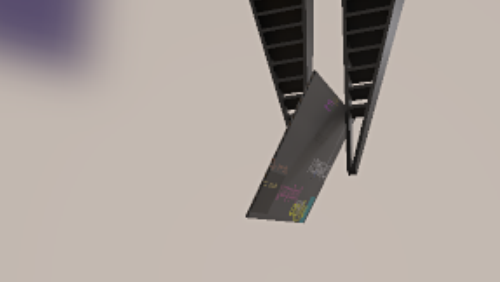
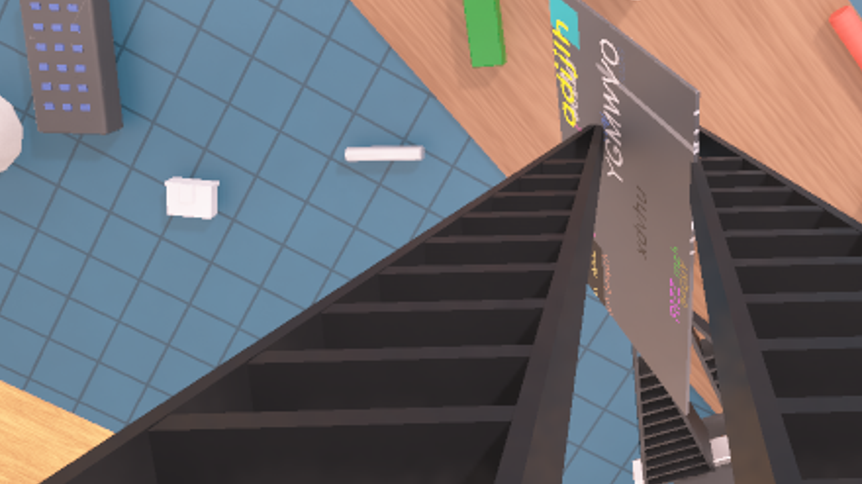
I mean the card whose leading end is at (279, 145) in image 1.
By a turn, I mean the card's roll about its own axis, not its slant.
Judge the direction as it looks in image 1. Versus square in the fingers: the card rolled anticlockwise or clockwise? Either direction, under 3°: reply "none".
Clockwise
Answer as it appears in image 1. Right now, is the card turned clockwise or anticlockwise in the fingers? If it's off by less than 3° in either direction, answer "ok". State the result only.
Clockwise
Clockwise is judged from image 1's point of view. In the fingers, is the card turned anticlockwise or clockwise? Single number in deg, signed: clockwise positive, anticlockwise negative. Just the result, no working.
32
